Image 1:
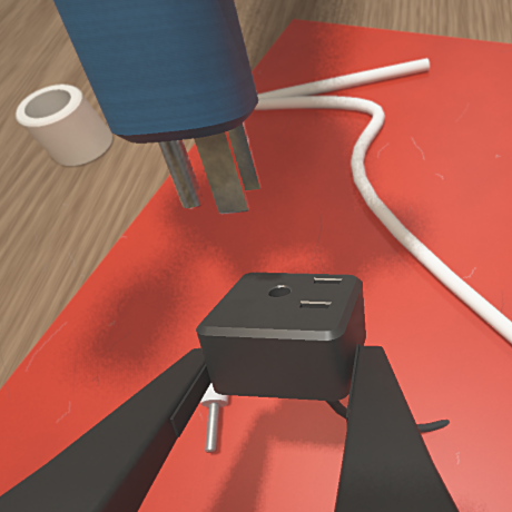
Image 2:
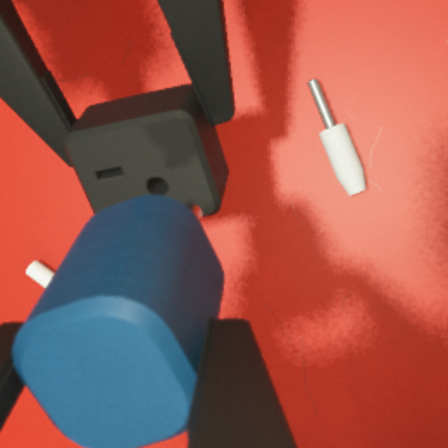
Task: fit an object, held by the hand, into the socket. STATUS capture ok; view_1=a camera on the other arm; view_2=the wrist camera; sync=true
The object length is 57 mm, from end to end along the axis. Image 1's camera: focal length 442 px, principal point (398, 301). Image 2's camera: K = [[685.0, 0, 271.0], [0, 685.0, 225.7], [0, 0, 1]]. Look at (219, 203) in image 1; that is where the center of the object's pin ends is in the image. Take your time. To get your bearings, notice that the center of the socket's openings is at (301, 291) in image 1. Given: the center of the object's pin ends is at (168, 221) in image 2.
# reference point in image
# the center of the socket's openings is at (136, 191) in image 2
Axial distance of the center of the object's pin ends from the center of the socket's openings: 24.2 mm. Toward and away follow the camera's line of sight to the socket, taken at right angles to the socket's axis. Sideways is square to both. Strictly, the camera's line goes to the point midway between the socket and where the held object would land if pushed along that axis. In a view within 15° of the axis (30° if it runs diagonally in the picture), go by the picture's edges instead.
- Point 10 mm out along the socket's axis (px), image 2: (126, 211)
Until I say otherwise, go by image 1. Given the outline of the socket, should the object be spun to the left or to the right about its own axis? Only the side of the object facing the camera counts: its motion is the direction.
Left
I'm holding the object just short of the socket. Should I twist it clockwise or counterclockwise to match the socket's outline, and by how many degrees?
Clockwise, 8 degrees.
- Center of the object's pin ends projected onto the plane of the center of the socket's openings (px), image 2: (186, 170)
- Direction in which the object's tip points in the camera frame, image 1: [0.09, 0.82, 0.57]
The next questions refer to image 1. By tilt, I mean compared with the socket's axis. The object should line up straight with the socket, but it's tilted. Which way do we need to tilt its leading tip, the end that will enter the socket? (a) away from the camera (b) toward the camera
b
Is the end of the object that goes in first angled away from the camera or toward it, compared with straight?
away
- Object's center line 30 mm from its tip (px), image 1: (169, 53)
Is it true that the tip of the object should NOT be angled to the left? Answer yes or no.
no
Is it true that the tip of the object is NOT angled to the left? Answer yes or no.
yes
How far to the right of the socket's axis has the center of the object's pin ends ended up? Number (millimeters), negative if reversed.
-15
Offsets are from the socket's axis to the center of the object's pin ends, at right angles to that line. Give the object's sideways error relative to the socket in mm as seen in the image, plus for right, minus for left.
-15 mm
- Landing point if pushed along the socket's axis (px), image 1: (240, 295)
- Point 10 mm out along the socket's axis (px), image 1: (296, 256)
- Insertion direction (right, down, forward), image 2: [0.06, -0.54, 0.84]
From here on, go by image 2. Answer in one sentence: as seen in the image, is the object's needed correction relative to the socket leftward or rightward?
Its needed correction is leftward.
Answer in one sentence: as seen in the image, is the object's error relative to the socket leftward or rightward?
Its error is rightward.
